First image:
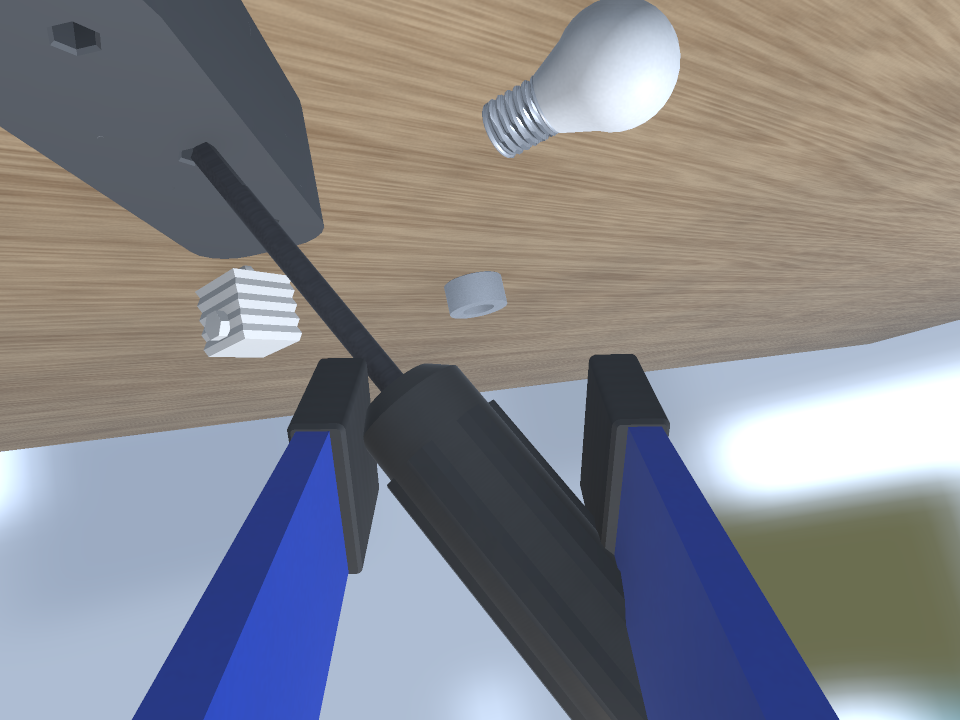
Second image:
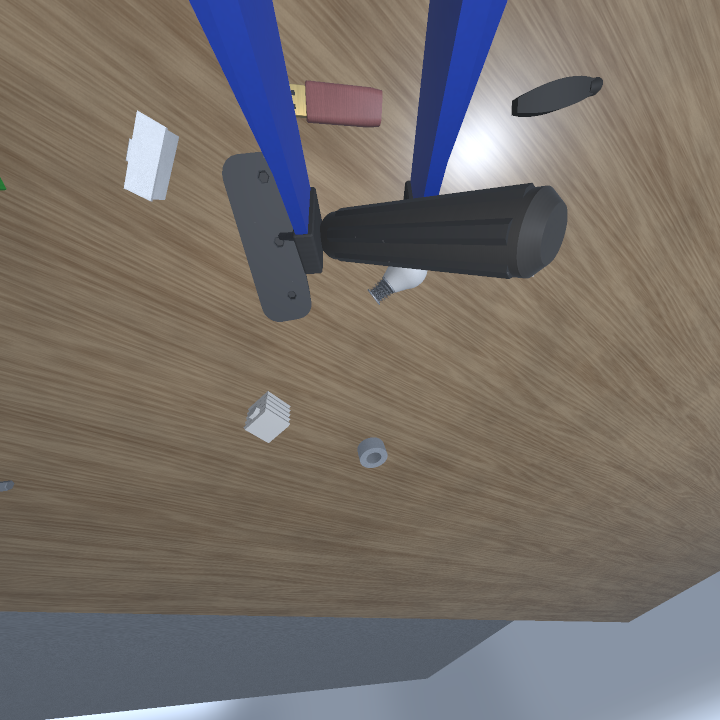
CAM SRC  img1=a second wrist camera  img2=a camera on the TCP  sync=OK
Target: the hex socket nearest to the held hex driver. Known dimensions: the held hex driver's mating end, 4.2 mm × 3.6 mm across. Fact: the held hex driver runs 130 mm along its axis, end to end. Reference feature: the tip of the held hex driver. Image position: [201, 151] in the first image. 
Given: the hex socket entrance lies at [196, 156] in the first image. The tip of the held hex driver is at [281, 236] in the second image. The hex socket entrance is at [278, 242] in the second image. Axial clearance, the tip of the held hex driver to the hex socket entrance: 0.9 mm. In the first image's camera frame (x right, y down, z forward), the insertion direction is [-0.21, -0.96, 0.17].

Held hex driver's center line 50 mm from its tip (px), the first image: [396, 388]
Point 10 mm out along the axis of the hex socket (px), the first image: [205, 213]
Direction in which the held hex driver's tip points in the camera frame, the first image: [-0.64, -0.75, 0.18]
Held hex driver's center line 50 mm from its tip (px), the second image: [333, 236]
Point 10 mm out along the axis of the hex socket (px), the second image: [277, 244]
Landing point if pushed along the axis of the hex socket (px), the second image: [281, 236]
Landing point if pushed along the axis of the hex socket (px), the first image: [200, 145]

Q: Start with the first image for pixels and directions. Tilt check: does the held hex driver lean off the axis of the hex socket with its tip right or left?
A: Left

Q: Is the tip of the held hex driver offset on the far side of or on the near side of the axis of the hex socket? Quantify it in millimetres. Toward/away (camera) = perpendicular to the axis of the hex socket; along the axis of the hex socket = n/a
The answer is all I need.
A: Near side, 3.3 mm

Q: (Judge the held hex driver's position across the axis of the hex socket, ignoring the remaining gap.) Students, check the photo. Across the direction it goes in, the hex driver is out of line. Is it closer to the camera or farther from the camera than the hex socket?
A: Closer

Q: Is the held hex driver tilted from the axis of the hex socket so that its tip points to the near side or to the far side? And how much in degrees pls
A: Far side, 13 degrees

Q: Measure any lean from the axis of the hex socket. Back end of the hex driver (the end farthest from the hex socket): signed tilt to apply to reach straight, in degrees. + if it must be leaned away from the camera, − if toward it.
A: 13°

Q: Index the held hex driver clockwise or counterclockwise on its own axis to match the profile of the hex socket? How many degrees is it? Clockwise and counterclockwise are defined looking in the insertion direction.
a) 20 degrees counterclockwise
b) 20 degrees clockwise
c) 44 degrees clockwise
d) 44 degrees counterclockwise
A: a
